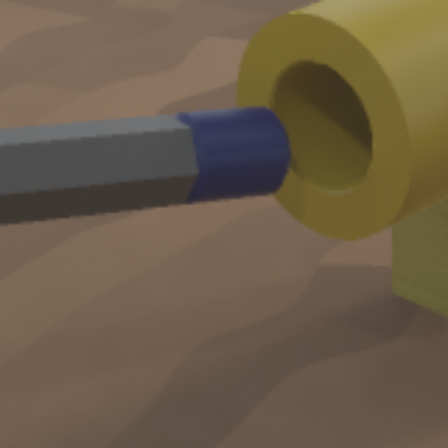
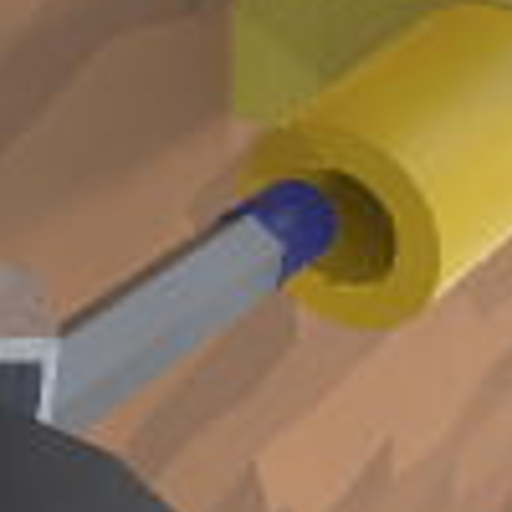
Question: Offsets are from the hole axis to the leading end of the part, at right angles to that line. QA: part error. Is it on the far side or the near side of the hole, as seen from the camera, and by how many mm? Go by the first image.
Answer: Far side, 3.9 mm

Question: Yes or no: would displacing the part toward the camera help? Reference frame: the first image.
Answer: Yes

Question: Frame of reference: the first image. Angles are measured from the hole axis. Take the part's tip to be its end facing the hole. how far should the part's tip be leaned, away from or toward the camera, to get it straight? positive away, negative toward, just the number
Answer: +8°

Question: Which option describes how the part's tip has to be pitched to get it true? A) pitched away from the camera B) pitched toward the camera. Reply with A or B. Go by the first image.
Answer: A

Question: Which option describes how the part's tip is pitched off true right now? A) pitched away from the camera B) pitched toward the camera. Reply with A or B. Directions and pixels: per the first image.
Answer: B

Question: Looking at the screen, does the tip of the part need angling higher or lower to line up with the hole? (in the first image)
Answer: Higher

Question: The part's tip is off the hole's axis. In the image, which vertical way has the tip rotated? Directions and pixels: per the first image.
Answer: Down

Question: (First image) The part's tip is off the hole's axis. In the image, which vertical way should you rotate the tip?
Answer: Up
